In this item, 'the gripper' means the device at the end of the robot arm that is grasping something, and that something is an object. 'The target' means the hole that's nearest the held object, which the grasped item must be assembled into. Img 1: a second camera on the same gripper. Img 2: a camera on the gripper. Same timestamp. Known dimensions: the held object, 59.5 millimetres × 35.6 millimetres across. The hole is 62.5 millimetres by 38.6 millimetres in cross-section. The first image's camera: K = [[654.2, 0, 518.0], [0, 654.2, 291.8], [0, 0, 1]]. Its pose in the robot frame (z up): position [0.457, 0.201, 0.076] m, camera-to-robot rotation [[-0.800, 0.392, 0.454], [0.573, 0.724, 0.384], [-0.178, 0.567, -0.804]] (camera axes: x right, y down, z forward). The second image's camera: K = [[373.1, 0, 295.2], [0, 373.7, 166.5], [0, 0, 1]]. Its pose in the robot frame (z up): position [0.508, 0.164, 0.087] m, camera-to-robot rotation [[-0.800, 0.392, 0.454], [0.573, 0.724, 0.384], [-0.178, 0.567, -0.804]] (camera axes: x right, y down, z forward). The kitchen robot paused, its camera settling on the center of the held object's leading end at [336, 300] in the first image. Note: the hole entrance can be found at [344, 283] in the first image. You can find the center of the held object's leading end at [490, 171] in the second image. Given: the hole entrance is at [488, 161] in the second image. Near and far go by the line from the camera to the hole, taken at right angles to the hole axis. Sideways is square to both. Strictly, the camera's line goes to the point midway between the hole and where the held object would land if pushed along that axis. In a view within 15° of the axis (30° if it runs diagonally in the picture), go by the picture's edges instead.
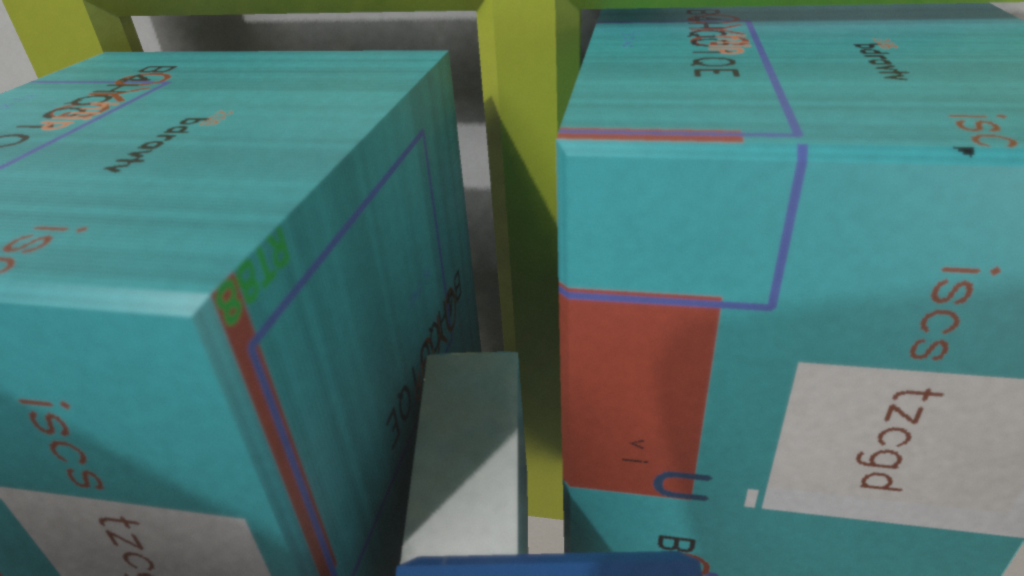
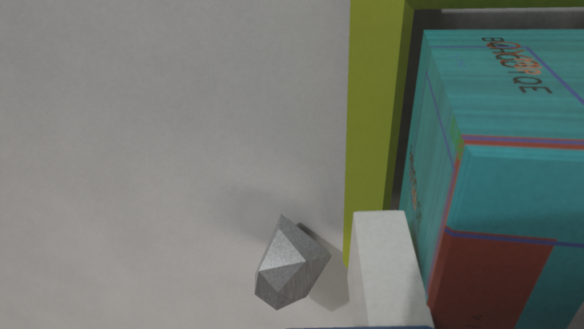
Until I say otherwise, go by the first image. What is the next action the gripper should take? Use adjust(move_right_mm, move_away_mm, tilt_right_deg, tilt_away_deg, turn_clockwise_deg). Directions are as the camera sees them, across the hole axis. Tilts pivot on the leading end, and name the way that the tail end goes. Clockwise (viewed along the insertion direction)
adjust(-0.5, -0.6, 0, 0, 0)
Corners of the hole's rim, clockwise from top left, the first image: [107, 20], [471, 14], [510, 467], [269, 441]
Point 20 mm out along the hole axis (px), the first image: [266, 394]
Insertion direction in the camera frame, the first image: [0.18, -0.57, 0.80]
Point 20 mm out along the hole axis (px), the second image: [514, 225]
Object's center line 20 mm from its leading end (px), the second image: [518, 239]
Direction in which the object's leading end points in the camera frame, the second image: [0.18, -0.57, 0.80]
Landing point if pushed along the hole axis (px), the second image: [487, 164]
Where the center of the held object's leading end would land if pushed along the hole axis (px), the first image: [345, 288]
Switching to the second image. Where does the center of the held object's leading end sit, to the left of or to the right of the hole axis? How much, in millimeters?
0.4 mm left
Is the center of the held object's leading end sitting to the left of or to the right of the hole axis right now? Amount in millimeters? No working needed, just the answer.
0.4 mm left
